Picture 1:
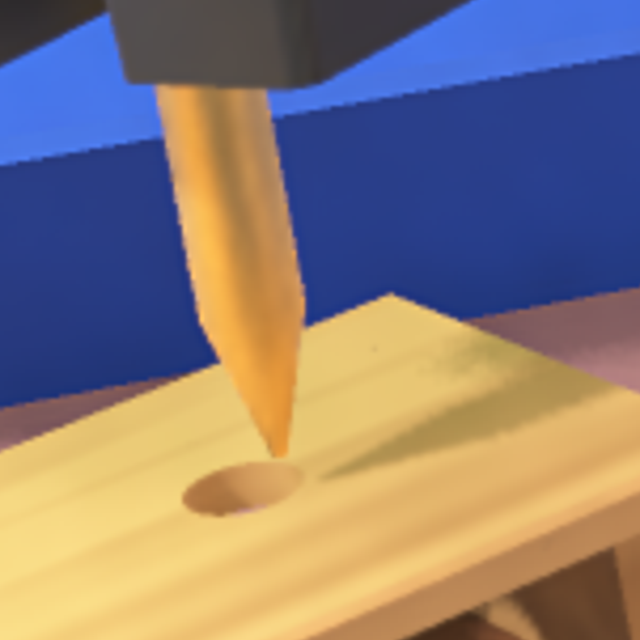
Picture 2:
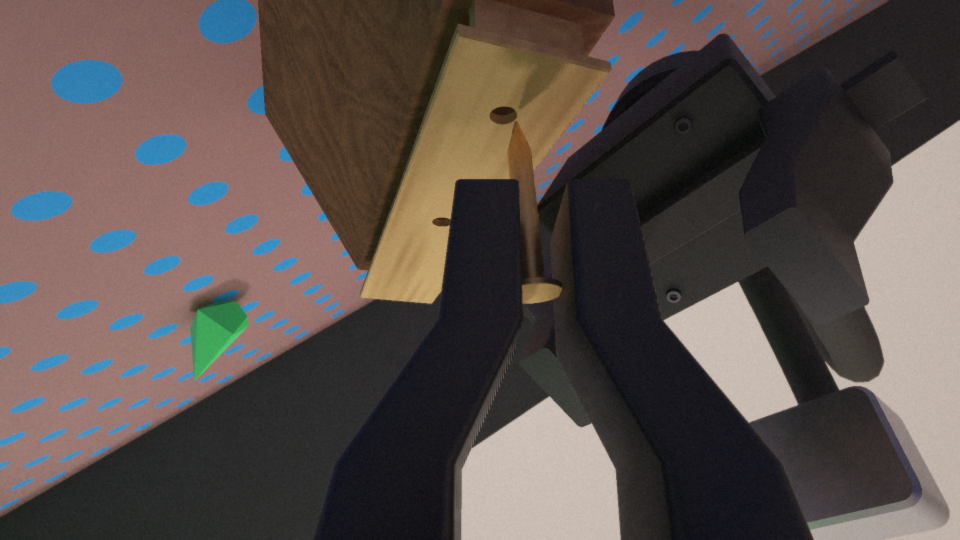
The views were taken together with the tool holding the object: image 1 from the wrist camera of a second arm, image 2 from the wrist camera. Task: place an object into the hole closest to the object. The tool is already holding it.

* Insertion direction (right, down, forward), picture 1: [0.23, 0.92, 0.30]
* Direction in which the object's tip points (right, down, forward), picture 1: [0.21, 0.92, 0.33]
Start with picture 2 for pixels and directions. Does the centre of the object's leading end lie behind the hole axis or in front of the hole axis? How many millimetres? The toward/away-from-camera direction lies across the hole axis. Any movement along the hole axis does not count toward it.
0 mm
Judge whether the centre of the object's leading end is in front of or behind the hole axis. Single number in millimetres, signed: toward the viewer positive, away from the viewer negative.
0
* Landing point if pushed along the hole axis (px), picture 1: (288, 493)
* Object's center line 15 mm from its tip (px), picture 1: (214, 112)
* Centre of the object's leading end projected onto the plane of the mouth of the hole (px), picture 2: (515, 114)
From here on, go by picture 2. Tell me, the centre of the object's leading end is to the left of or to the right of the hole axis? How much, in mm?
Right, 2 mm
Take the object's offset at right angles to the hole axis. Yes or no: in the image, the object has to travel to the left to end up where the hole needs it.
Yes
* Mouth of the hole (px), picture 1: (243, 488)
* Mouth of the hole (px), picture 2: (503, 115)
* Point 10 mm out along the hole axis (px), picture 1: (192, 266)
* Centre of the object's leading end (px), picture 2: (516, 122)
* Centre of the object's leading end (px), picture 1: (279, 454)
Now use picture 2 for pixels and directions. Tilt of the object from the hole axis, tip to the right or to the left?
Left
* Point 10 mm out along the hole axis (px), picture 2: (505, 161)
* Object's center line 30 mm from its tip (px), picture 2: (531, 274)
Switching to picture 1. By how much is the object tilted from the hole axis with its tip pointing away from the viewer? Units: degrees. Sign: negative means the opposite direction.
1.5
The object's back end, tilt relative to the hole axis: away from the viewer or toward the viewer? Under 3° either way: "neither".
neither
